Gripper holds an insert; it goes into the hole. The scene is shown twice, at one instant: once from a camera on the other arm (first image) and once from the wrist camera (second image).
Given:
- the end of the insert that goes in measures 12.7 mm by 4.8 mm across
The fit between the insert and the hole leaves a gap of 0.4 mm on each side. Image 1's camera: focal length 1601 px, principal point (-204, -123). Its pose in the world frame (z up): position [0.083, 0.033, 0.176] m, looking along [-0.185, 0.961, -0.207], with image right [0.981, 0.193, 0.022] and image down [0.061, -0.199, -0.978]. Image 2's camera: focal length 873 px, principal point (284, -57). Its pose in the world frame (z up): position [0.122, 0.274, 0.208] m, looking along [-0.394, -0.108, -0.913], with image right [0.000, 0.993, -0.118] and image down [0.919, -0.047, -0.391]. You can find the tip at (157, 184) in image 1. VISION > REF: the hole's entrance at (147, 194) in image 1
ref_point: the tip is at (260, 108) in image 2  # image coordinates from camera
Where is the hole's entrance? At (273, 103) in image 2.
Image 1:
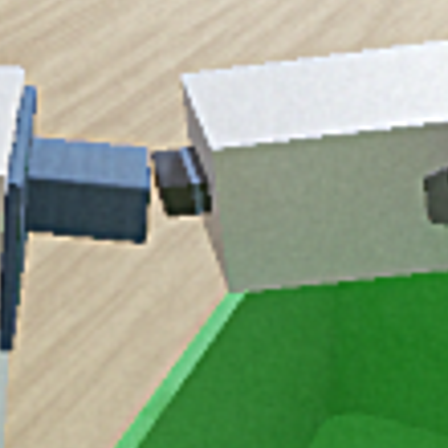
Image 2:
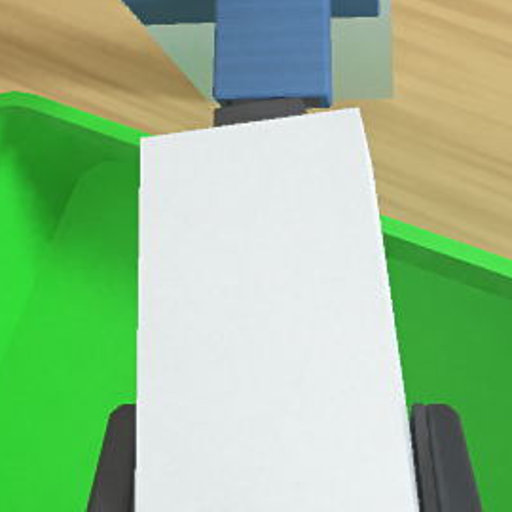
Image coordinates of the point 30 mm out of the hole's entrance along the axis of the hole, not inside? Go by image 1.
(363, 215)
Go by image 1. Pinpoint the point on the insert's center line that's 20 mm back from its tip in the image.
(299, 167)
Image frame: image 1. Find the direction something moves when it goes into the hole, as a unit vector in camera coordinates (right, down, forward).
[-0.98, -0.06, 0.18]
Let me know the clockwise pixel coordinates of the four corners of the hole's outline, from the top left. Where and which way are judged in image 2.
(224, 100), (318, 97), (321, 106), (231, 108)
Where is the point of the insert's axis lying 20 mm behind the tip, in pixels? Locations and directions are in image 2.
(270, 251)
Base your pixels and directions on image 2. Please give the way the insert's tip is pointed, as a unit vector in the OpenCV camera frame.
[-0.08, -0.82, 0.57]
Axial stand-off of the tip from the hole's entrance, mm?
1.2 mm
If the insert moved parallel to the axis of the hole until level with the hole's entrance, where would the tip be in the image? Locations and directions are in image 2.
(260, 100)
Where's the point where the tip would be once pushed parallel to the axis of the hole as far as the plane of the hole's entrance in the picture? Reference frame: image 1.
(149, 183)
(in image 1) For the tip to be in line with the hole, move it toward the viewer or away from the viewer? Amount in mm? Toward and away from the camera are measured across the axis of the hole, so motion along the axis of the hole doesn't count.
2.4 mm away
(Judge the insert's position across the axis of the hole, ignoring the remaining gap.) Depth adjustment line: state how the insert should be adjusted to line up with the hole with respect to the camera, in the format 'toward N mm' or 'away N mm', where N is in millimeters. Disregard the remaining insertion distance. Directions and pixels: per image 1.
away 2.4 mm
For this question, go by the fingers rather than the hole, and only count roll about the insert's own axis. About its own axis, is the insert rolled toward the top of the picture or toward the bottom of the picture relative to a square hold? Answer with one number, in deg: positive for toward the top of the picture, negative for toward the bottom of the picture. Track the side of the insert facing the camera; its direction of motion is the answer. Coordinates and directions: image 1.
-9
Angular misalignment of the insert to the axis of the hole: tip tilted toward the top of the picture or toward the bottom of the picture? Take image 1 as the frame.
down
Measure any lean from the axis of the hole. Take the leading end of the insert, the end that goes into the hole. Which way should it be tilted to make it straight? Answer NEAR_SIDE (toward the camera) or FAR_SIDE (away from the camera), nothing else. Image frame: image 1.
FAR_SIDE
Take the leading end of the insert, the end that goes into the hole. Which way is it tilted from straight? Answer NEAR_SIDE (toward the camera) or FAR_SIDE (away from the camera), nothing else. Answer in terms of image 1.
NEAR_SIDE
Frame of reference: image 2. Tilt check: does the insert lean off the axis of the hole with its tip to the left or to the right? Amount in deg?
4 degrees left
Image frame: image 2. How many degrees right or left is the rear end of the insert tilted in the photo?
4° right.
